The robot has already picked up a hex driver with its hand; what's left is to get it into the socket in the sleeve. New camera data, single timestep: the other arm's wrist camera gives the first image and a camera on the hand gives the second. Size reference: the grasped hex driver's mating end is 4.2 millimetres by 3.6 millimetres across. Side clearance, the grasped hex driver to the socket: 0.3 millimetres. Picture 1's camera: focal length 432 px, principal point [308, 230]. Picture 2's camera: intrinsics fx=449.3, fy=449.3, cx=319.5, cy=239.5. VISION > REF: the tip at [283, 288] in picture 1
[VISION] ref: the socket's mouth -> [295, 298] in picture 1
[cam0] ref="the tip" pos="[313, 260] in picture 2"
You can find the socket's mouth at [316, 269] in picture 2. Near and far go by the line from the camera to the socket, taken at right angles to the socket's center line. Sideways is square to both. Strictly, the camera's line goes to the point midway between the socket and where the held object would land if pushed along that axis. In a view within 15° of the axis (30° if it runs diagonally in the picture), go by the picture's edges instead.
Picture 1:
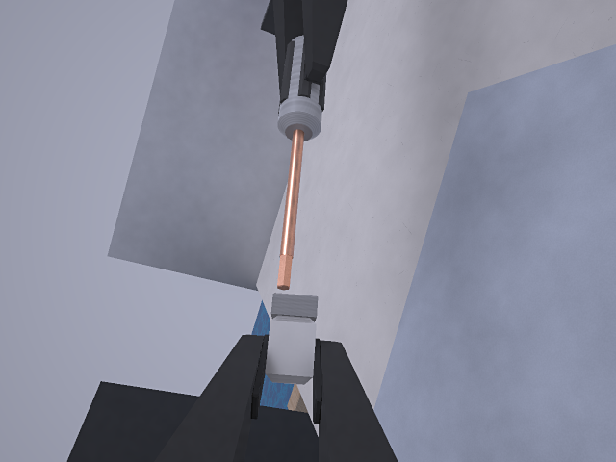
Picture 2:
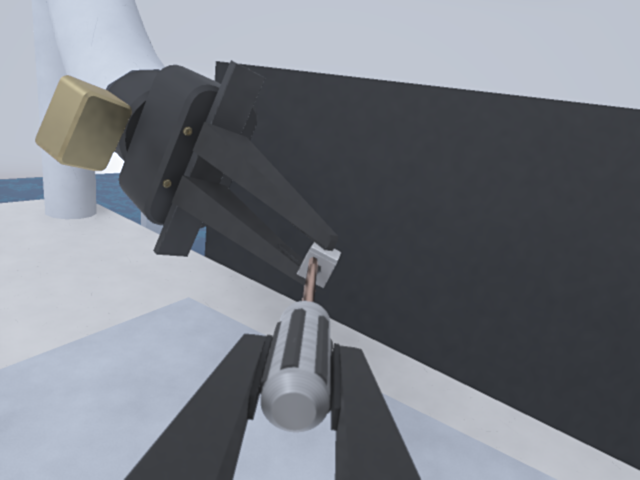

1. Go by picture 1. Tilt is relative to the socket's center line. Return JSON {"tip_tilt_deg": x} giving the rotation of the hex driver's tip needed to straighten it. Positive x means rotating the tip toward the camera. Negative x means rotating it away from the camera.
{"tip_tilt_deg": -7}
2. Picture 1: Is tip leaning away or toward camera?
toward
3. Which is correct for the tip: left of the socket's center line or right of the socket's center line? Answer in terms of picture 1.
Left
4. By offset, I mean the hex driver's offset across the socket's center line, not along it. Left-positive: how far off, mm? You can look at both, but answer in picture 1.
3.8 mm
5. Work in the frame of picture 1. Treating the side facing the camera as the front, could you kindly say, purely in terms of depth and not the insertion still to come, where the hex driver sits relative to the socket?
In front of it
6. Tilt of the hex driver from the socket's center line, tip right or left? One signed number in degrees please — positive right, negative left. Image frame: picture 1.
0
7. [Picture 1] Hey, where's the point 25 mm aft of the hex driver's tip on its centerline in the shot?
[290, 214]
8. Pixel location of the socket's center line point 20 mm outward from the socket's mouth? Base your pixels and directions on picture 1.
[300, 236]
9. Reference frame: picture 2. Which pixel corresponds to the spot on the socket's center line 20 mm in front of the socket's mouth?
[308, 283]
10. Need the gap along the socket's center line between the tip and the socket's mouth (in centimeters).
0.23
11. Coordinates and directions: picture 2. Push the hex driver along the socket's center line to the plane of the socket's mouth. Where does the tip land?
[314, 259]
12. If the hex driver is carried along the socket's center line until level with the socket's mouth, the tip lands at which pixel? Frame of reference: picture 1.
[282, 295]
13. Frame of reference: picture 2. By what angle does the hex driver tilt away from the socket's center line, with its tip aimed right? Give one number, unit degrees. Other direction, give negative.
-7
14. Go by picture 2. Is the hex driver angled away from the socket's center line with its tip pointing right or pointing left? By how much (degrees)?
7 deg left
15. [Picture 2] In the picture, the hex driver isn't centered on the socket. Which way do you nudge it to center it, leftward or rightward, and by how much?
Rightward, 2.9 mm
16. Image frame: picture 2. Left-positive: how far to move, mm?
-2.9 mm
